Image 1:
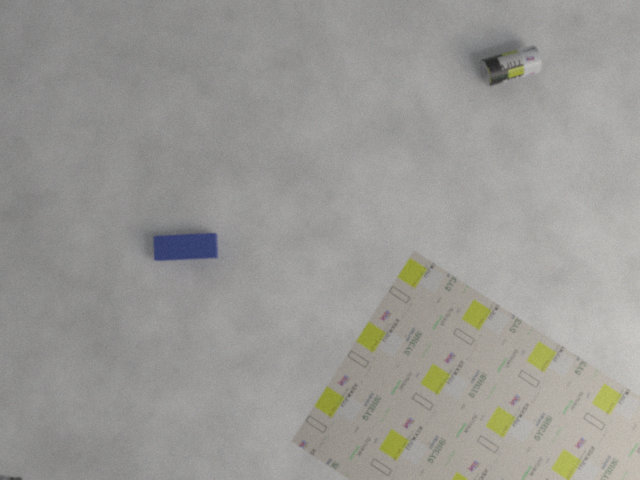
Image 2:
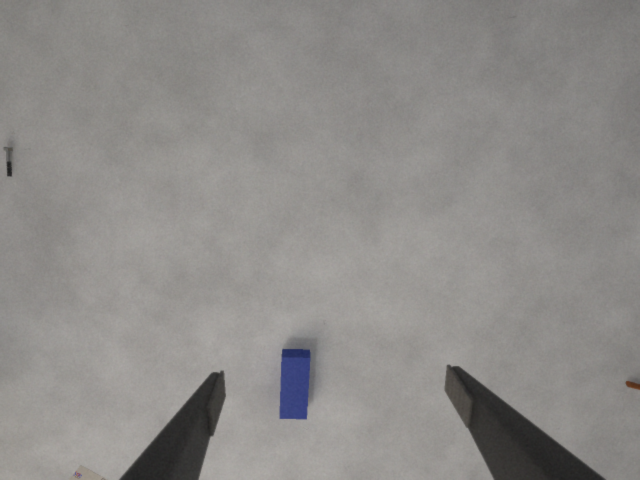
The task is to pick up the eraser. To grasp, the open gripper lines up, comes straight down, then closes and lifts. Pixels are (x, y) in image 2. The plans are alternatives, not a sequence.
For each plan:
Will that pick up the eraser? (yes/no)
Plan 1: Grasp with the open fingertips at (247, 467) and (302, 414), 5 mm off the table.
no
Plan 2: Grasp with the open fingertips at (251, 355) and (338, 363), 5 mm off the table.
yes
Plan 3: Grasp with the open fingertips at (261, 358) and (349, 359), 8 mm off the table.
yes
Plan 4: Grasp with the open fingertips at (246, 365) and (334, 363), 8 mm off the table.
yes
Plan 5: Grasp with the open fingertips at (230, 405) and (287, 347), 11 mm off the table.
no
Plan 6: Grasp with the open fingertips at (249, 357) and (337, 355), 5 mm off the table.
yes
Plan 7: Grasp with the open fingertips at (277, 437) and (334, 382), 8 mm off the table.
no
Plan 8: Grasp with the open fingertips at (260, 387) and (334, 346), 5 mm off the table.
yes
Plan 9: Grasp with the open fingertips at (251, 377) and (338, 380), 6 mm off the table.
yes
